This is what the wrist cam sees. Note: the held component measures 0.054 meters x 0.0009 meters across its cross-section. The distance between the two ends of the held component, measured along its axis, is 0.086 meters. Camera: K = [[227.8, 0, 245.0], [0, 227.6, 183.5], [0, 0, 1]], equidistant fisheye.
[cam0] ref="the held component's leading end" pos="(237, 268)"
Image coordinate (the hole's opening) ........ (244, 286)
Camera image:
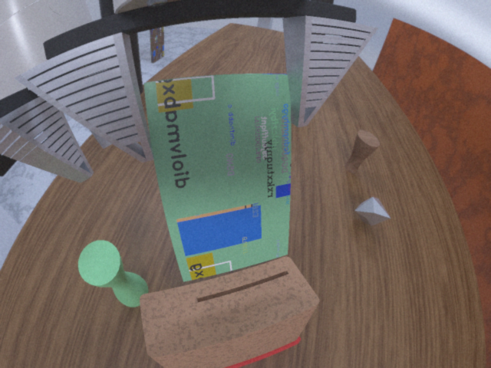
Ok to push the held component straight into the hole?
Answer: No. Tilt the held component's back end 4° right and 10° closer to the camera, pivoting on its tip. Turn it 2° counterclockwise, as seen from its back end. Shift the held component 4 mm right and 3 mm farther from the camera. Then slide it straight in.

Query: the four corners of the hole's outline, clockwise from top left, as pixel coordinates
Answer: (196, 298), (286, 270), (288, 273), (198, 302)

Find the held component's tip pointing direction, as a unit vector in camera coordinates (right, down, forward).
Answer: [0.05, 0.93, 0.38]

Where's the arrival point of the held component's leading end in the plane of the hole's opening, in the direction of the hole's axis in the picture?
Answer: (238, 291)

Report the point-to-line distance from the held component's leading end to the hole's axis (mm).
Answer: 5 mm
